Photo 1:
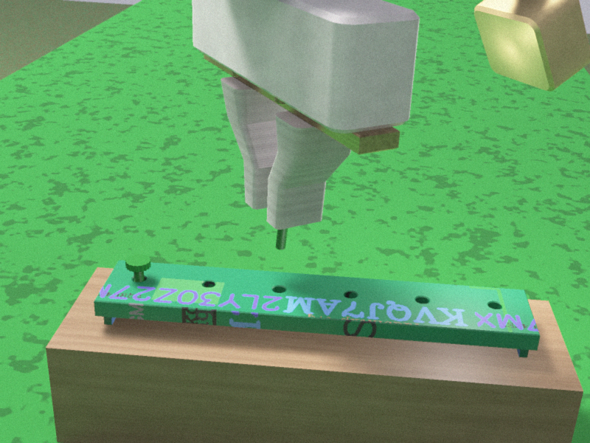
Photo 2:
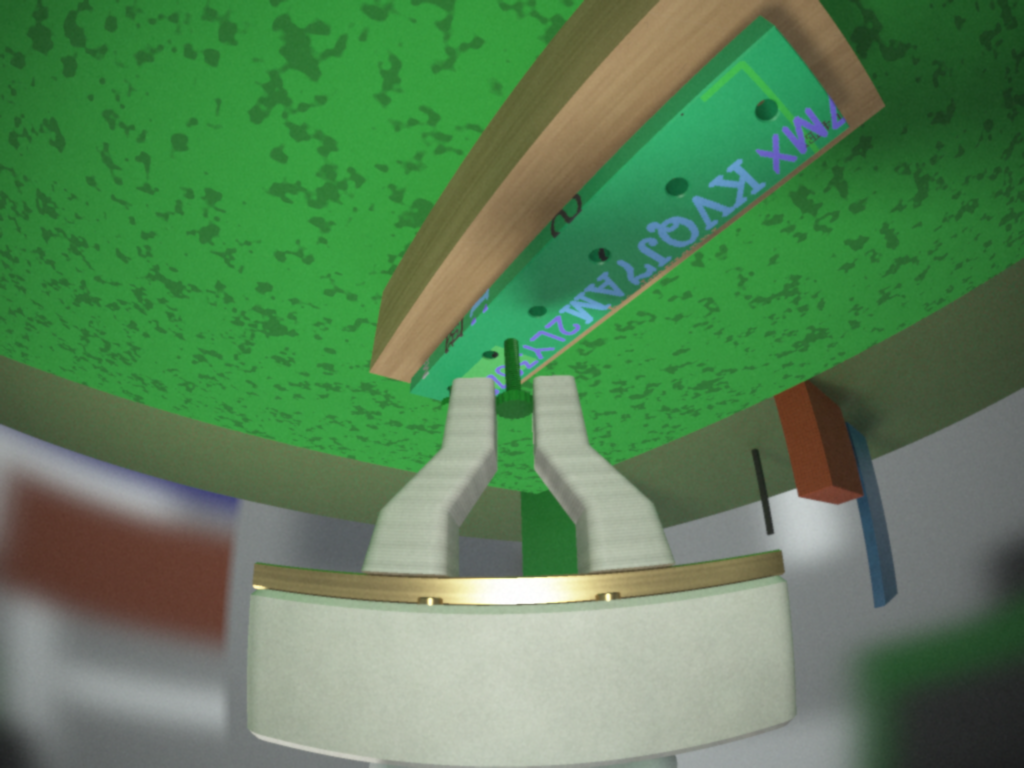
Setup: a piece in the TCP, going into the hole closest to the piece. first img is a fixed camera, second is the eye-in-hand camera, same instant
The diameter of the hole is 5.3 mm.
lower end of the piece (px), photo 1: (280,247)
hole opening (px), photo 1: (279,288)
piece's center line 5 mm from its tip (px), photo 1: (281,236)
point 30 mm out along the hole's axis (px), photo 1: (281,218)
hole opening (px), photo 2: (538,312)
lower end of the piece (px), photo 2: (511,342)
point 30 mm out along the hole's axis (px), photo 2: (543,406)
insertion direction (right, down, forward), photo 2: [-0.02, -0.88, 0.48]
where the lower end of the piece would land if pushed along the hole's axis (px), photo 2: (510,303)
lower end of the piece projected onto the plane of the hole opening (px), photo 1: (279,277)
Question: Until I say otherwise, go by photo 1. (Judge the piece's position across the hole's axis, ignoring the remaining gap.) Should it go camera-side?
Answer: Yes.
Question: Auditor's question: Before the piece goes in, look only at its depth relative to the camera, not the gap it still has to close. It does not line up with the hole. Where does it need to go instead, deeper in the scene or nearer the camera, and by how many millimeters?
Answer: Nearer the camera, 9.0 mm
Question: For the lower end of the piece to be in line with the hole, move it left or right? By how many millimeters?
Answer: 0.0 mm
